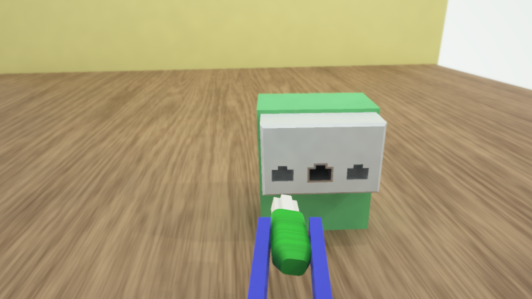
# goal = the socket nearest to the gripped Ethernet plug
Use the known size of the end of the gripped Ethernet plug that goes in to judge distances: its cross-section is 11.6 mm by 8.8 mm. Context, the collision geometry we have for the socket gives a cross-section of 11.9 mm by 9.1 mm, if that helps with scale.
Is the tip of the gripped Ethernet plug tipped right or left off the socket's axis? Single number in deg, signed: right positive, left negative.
-2
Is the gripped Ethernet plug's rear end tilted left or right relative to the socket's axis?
Right
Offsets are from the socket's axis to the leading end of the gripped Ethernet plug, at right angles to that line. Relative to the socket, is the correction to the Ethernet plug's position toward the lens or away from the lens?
Toward the lens
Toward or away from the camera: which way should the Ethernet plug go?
Toward the camera
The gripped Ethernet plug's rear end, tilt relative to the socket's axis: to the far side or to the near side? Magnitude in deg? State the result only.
0°
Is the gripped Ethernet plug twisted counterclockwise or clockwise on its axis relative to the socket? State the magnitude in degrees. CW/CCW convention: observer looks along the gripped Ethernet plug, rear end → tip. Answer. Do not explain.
Clockwise, 13°
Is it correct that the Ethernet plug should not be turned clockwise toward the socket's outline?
Yes
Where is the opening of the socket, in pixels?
[282, 175]
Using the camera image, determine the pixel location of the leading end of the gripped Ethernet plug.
[283, 204]
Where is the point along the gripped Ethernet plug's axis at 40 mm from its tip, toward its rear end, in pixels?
[291, 253]
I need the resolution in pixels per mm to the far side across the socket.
1.7
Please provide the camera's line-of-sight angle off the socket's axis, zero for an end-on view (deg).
25°
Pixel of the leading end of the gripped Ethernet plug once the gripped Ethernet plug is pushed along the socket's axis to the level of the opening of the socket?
[282, 185]
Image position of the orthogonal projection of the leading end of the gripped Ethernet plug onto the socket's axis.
[284, 193]
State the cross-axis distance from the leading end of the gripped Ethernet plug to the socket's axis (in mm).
6.3 mm
